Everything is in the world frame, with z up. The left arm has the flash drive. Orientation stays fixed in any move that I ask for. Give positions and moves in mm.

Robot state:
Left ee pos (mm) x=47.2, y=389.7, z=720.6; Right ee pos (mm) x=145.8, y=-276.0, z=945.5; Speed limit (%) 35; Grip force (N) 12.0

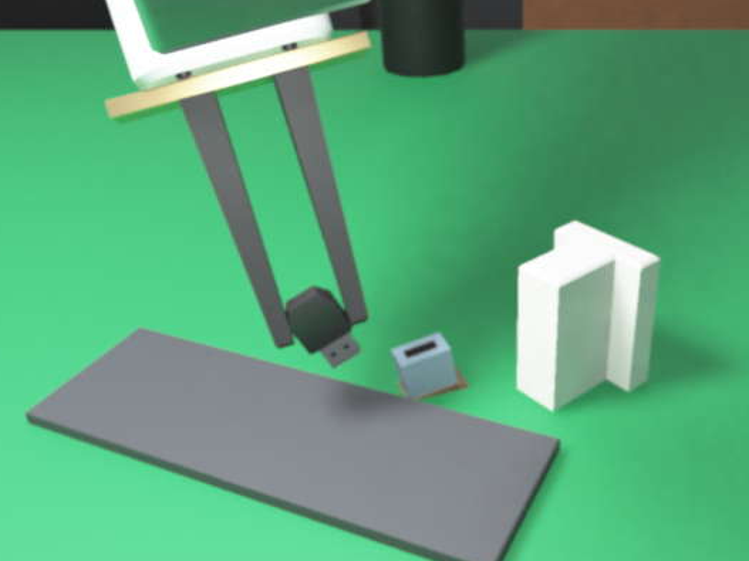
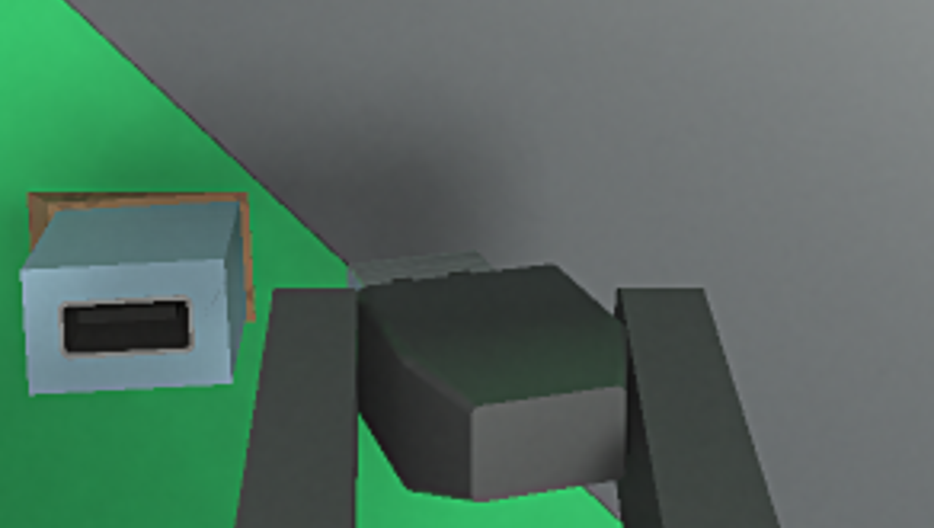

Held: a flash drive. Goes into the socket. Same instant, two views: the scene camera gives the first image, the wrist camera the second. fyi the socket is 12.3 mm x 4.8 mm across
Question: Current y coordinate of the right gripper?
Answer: -276.0
